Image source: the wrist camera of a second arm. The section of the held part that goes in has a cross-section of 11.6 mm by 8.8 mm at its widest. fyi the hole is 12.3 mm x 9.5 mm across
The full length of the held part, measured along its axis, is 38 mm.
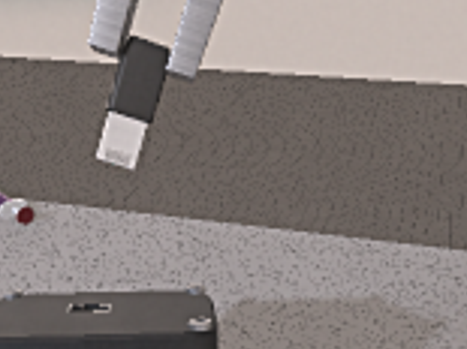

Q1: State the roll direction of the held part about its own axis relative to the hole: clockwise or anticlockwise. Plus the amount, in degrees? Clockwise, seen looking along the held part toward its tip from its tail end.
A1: Can't tell exactly from this view: somewhere between 14° clockwise and 24° anticlockwise. A closer look or another angle would help.

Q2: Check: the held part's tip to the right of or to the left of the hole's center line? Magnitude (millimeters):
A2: 10.1 mm right

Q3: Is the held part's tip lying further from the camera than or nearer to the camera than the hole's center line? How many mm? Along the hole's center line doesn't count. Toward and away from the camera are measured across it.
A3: Can't tell exactly from this view: somewhere between 9.0 mm nearer and 9.0 mm further. I'd look again from closer, or from another side.

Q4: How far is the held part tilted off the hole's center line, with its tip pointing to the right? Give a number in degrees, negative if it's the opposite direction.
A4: -18

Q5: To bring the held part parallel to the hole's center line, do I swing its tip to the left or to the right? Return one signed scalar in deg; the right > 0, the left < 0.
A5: 18
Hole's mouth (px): (89, 308)
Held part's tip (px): (114, 163)
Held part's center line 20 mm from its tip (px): (132, 101)
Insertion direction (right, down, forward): [0.02, 0.98, 0.21]
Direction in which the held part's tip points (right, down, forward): [-0.30, 0.94, 0.17]
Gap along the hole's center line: 45.6 mm
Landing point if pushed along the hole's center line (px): (120, 304)
